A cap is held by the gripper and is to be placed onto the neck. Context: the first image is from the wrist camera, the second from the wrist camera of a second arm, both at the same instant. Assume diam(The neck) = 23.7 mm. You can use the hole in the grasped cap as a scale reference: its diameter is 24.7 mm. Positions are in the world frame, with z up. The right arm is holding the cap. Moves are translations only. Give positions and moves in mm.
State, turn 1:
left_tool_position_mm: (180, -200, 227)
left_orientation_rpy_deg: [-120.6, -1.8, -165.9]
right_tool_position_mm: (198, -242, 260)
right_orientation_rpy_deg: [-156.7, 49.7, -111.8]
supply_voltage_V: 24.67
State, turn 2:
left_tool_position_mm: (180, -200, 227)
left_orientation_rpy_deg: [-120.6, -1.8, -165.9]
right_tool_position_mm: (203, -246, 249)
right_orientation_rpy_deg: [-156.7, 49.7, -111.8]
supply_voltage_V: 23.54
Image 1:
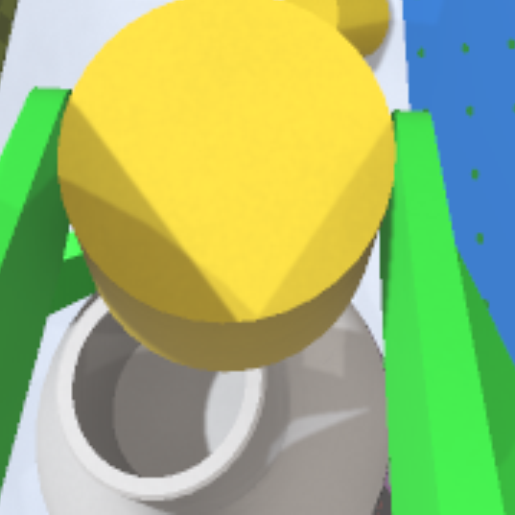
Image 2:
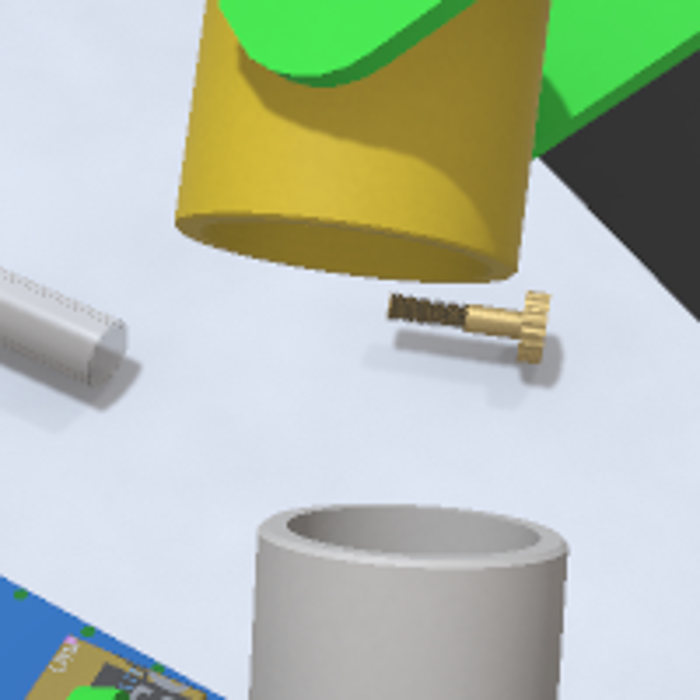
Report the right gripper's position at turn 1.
(198, -242, 260)
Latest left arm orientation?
[-120.6, -1.8, -165.9]
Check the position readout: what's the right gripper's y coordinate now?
-246
